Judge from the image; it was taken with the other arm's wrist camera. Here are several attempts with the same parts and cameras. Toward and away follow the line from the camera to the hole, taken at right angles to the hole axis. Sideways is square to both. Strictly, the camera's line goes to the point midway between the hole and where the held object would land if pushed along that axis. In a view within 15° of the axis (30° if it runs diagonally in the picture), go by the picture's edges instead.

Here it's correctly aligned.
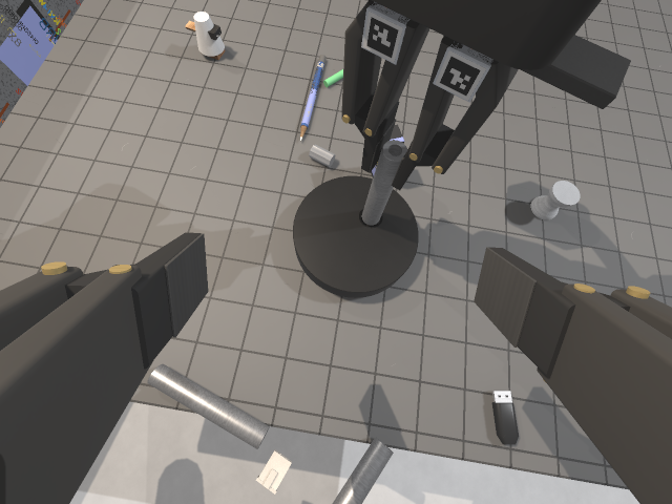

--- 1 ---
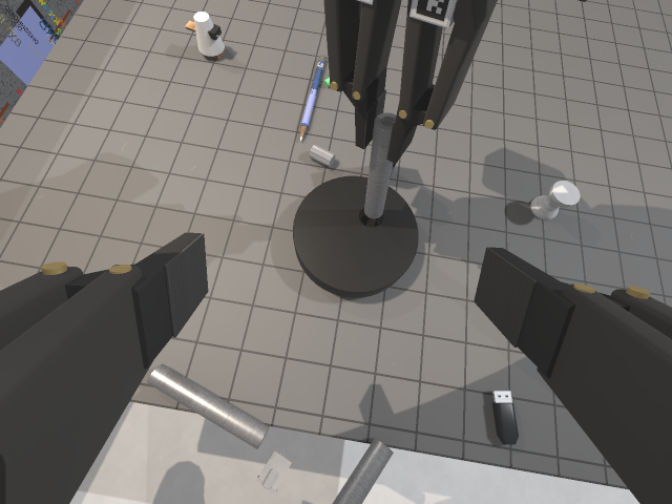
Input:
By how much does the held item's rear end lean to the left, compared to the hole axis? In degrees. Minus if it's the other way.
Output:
6
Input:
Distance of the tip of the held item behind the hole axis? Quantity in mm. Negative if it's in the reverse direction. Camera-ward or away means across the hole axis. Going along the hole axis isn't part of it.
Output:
1.9
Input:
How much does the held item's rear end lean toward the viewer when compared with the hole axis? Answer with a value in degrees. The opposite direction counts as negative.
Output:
-6
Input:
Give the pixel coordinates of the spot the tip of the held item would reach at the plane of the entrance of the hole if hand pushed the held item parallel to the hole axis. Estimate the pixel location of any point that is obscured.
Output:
(372, 215)
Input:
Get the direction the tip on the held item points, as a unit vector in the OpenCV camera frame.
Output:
[0.01, 0.47, 0.88]

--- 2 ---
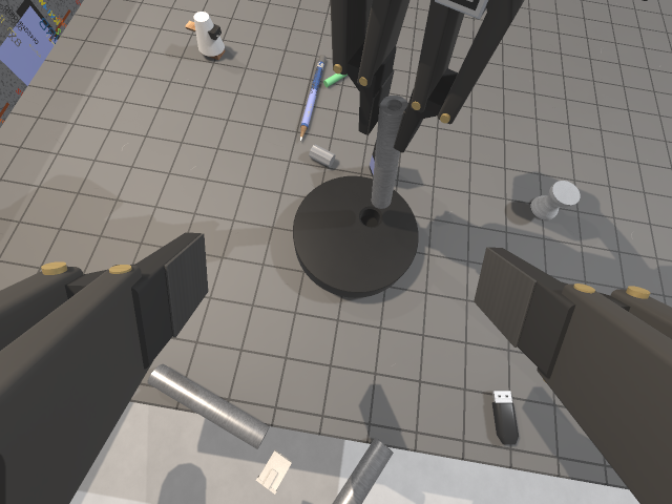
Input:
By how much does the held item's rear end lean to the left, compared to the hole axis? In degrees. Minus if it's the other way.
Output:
7
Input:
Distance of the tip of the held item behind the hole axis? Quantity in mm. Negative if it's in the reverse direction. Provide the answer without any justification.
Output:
4.8
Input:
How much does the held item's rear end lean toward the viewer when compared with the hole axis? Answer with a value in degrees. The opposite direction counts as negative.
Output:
-3
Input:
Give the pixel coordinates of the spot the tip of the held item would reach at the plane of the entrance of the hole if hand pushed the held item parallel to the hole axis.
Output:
(375, 213)
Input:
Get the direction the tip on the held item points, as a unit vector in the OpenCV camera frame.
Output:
[0.05, 0.43, 0.90]

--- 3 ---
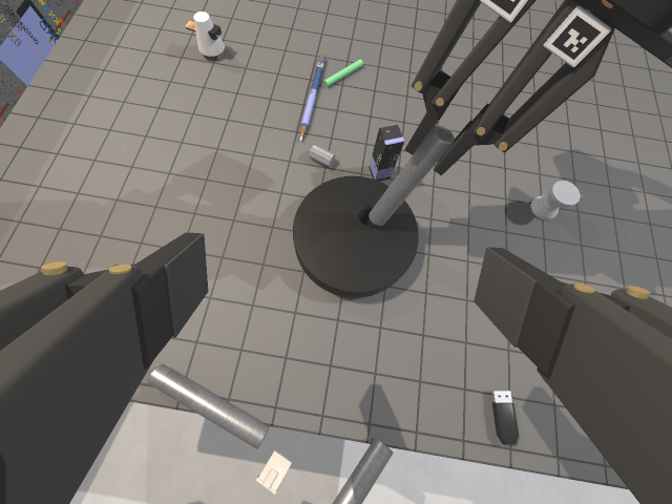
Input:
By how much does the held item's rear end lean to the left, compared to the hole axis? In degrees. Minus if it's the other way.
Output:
-12
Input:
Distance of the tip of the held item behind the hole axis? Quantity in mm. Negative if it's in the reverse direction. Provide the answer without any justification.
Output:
-1.7
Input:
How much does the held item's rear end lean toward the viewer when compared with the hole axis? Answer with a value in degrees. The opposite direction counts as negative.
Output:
-16
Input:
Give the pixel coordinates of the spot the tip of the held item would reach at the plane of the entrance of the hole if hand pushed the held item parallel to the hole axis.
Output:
(376, 220)
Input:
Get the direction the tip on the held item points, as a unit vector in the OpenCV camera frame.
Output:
[-0.34, 0.48, 0.81]

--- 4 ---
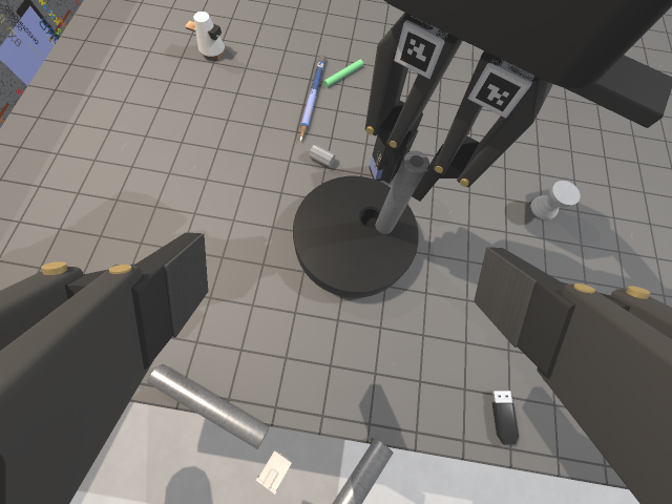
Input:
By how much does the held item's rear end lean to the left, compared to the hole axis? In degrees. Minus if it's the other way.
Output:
0
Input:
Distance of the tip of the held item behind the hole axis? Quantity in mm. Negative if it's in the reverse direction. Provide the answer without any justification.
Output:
-2.9
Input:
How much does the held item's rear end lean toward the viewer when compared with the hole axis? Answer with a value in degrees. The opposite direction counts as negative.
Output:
-1
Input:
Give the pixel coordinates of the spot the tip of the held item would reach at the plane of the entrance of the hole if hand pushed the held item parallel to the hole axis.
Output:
(384, 225)
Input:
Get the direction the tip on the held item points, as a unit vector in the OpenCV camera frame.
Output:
[-0.07, 0.35, 0.94]

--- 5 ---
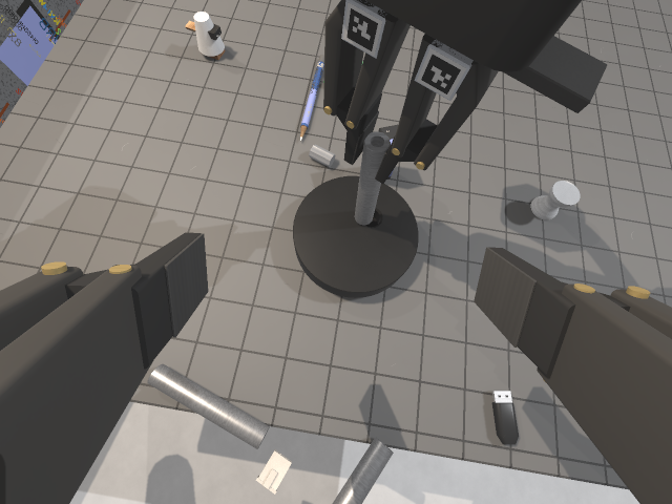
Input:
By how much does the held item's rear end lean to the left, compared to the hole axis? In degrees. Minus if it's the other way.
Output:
4
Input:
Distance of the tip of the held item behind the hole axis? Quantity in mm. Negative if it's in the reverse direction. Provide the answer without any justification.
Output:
-3.4
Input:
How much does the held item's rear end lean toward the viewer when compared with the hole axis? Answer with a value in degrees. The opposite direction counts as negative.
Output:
-2
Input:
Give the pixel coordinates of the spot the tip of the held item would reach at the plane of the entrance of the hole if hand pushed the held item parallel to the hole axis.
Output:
(363, 218)
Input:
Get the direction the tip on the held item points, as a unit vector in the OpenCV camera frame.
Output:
[-0.01, 0.40, 0.92]

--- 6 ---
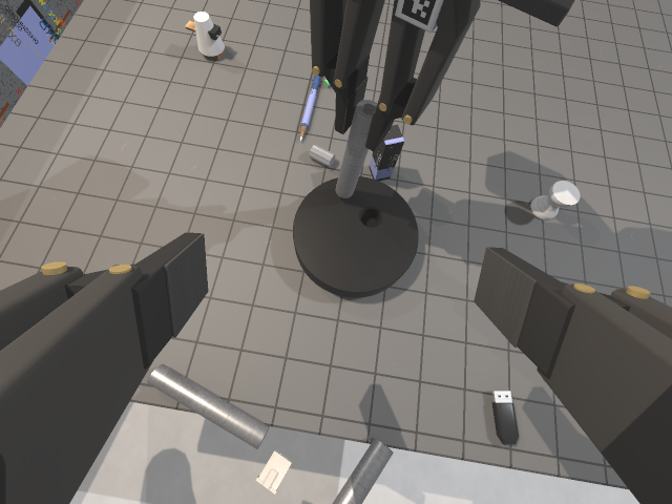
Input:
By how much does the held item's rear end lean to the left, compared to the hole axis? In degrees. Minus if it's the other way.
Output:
-4
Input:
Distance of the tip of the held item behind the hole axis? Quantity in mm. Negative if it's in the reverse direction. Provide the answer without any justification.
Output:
15.3
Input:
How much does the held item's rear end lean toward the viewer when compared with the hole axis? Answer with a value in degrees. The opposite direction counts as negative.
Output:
-2
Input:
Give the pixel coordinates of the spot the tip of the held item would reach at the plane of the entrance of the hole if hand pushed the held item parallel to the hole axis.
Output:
(343, 195)
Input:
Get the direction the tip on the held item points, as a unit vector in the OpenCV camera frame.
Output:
[-0.13, 0.36, 0.92]
